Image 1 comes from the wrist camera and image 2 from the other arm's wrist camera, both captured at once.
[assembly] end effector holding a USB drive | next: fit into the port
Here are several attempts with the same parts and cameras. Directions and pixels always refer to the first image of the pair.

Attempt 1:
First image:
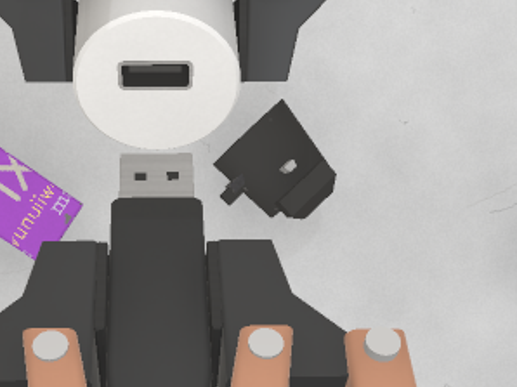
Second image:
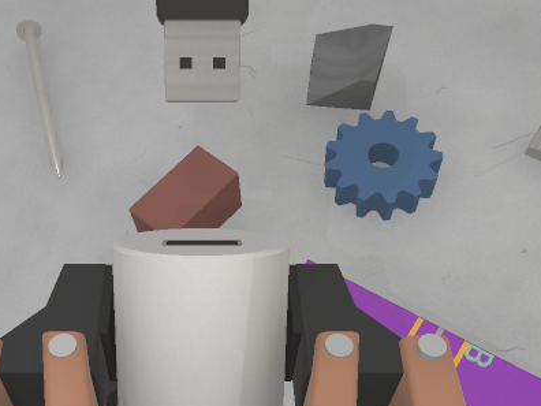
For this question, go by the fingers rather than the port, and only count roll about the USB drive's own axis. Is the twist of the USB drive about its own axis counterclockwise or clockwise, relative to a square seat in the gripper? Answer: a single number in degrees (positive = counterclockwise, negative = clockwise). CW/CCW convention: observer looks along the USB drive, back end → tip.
0
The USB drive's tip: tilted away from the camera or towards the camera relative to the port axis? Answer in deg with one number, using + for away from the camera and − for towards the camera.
0
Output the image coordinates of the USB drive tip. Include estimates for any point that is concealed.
(156, 162)
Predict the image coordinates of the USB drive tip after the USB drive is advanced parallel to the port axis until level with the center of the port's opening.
(155, 75)
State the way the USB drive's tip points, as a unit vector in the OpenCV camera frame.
[-0.03, -0.81, 0.59]

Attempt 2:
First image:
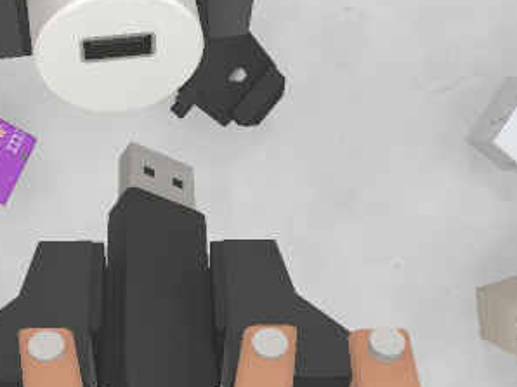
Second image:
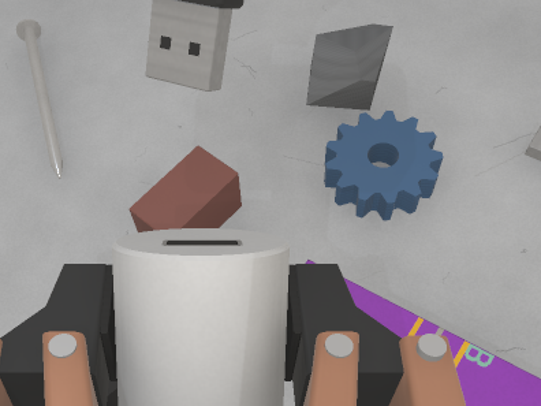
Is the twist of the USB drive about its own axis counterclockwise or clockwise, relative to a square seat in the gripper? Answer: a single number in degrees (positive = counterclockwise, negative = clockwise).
-29
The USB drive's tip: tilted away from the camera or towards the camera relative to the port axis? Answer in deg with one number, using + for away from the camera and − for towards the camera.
13
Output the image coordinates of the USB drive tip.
(156, 162)
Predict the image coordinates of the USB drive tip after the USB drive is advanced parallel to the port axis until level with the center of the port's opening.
(135, 43)
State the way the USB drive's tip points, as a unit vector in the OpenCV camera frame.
[-0.03, -0.81, 0.59]

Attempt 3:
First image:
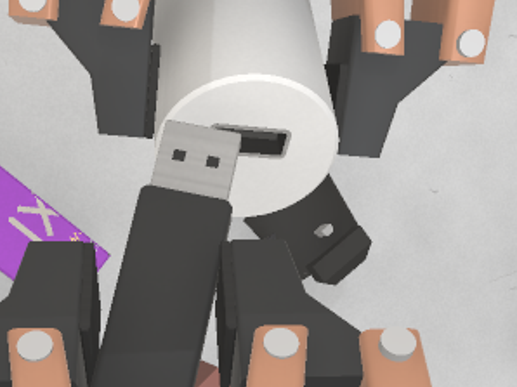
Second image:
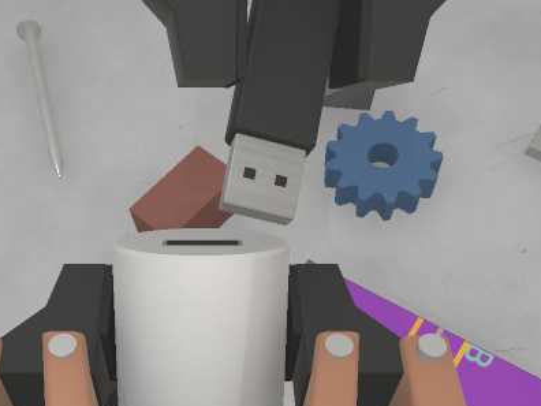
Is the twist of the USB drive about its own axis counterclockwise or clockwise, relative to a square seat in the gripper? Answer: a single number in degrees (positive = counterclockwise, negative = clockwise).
3
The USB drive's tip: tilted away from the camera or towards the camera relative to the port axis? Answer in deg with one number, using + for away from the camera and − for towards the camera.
-22
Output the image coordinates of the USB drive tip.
(203, 132)
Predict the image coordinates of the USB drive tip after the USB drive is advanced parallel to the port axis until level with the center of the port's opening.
(202, 109)
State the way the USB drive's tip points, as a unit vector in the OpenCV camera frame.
[0.22, -0.95, 0.23]

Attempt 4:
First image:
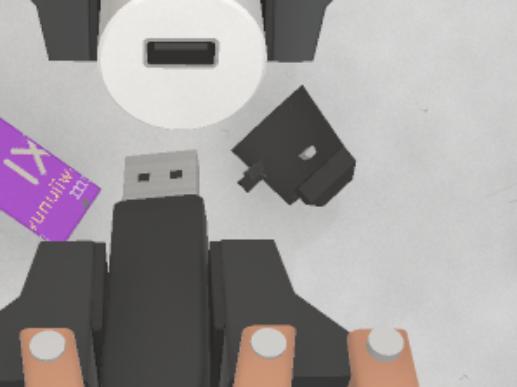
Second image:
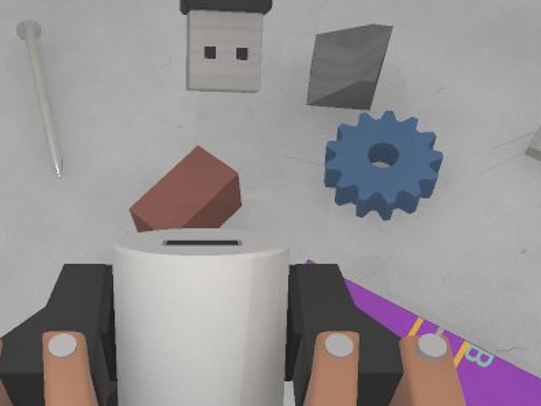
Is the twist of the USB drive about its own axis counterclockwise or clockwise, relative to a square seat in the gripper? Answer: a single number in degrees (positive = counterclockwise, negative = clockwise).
9
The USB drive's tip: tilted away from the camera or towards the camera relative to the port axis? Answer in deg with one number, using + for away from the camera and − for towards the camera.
0
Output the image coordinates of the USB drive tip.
(162, 161)
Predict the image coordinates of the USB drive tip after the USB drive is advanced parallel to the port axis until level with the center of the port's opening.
(162, 68)
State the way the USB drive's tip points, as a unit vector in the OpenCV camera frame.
[0.01, -0.81, 0.59]
